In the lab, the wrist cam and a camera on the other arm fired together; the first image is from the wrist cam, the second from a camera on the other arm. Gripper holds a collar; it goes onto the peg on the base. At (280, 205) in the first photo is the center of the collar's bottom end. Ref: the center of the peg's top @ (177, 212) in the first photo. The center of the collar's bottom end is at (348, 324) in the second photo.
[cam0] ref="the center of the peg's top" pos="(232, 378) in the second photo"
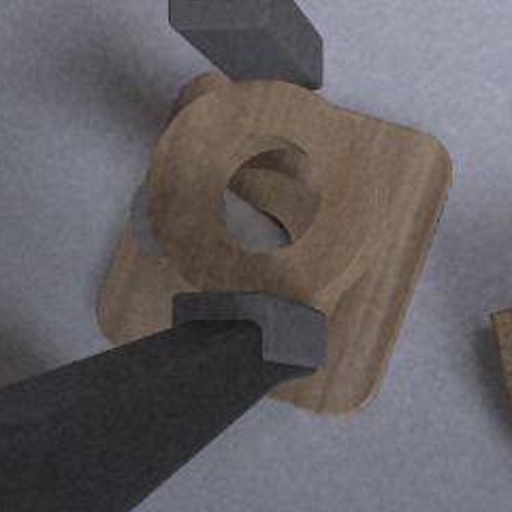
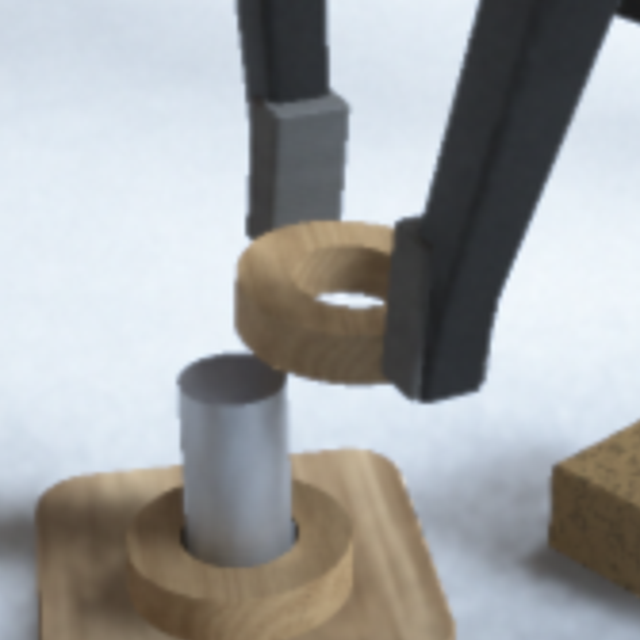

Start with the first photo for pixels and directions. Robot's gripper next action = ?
Tilt the collar's tail end 3° left and 5° up in the image, pivoting on its leading end. Move the collar 18.8 mm left. Then slide it straight on.
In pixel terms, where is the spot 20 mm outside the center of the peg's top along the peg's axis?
(108, 170)
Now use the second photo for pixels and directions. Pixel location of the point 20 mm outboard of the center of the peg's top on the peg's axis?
(226, 255)
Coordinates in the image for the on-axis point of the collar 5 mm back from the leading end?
(350, 295)
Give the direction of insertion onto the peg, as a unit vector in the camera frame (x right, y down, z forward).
[0.00, 0.90, 0.43]
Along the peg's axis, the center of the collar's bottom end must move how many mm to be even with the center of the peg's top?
4.3 mm
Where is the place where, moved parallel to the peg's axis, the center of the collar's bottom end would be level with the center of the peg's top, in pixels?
(348, 350)
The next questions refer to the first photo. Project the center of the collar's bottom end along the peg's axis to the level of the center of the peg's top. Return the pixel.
(290, 213)
